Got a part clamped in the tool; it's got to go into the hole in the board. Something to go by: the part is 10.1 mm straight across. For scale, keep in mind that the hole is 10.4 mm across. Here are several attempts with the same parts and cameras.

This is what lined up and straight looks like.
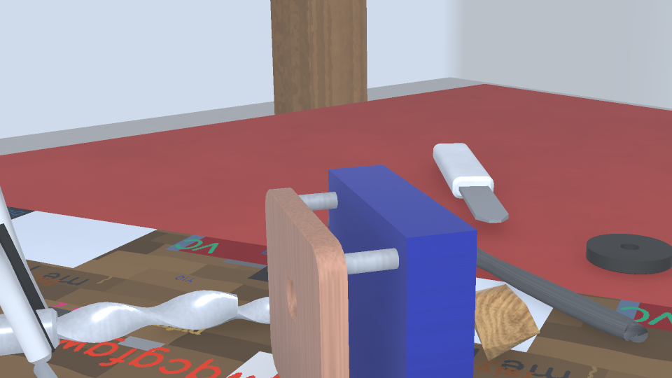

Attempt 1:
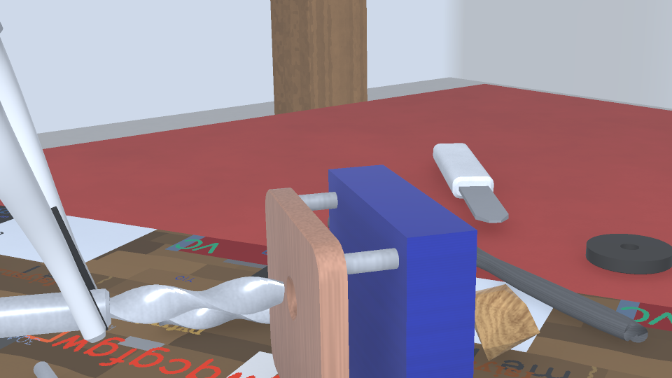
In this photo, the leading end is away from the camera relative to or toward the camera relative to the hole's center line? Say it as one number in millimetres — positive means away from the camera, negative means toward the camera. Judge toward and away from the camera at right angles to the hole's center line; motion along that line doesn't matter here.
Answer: 2
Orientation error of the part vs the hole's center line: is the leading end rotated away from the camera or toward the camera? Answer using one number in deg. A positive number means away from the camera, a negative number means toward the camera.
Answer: -1
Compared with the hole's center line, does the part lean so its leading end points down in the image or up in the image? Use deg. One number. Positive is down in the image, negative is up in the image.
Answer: 2
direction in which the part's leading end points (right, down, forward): [0.97, -0.06, 0.24]

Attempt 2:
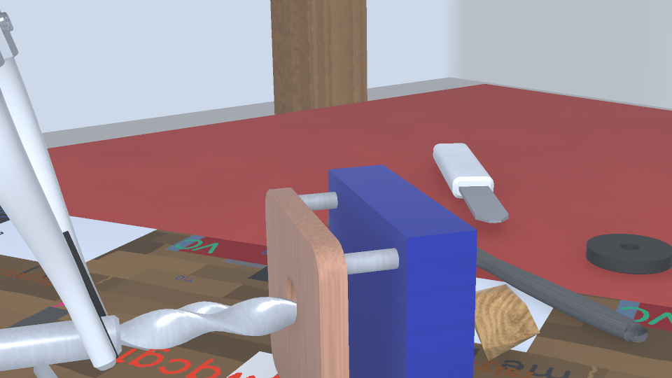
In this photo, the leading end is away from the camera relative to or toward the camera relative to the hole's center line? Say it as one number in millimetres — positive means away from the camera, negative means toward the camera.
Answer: -2
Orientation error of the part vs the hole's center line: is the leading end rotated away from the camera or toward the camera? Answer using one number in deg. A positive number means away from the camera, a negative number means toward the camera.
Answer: 0
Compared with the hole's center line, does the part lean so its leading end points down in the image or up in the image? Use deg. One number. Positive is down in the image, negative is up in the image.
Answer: 0
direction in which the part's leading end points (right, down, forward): [0.96, -0.09, 0.26]

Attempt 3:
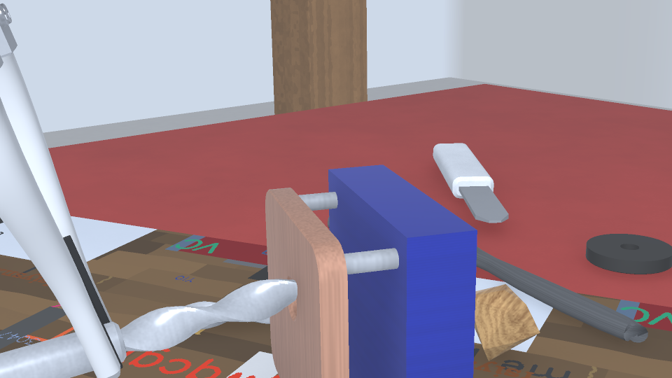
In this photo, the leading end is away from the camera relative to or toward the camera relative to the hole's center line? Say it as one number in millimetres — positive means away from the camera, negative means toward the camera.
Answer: -6
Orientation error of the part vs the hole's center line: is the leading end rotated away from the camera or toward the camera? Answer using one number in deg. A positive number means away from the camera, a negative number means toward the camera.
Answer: 4
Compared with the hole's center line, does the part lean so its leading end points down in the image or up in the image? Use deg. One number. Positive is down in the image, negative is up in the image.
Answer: -9
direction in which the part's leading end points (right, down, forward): [0.91, -0.23, 0.34]

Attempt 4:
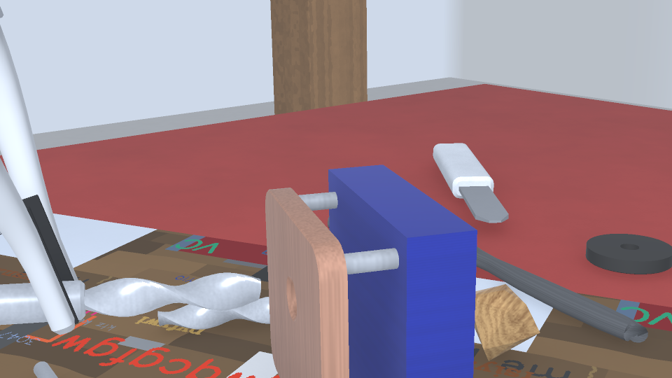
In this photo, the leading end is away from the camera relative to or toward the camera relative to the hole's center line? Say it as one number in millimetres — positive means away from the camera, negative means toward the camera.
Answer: 3
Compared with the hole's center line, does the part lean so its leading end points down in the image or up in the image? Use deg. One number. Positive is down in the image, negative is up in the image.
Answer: 3
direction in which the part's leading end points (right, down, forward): [0.97, -0.03, 0.25]

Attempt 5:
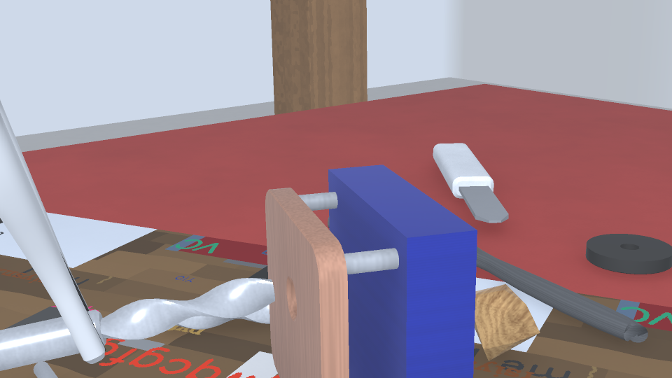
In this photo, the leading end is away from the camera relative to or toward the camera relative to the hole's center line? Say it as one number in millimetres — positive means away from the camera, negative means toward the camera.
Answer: -1
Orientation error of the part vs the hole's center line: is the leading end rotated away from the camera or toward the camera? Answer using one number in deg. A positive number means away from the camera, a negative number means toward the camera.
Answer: -7
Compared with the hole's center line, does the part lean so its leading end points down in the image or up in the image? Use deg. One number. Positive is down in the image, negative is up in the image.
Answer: -5
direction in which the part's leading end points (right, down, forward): [0.97, -0.20, 0.15]

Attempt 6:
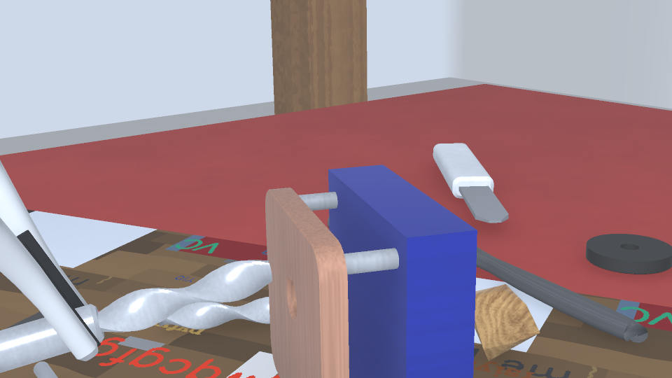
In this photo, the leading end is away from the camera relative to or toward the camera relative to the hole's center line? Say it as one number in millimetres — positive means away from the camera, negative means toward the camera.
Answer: -3
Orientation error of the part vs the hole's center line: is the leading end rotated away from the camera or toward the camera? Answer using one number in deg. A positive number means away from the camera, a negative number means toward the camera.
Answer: -4
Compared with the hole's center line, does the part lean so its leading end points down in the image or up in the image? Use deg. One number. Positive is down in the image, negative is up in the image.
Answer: -10
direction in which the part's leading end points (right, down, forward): [0.94, -0.27, 0.21]

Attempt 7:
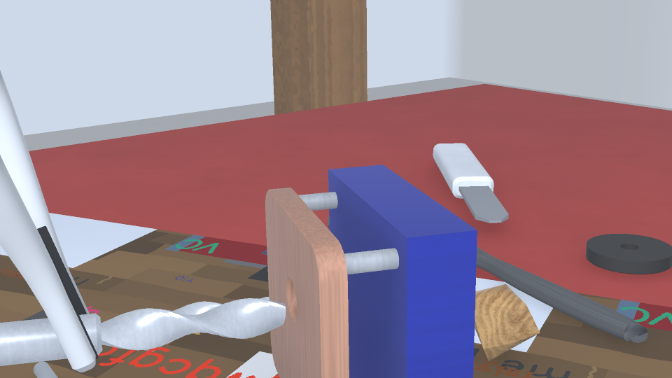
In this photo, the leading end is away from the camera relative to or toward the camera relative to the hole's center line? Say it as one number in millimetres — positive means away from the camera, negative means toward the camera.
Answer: -9
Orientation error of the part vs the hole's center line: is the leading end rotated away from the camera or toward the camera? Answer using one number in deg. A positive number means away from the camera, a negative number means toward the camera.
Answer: 0
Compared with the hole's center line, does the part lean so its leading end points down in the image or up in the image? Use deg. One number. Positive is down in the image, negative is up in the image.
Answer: 1
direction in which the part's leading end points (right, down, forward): [0.96, -0.06, 0.26]
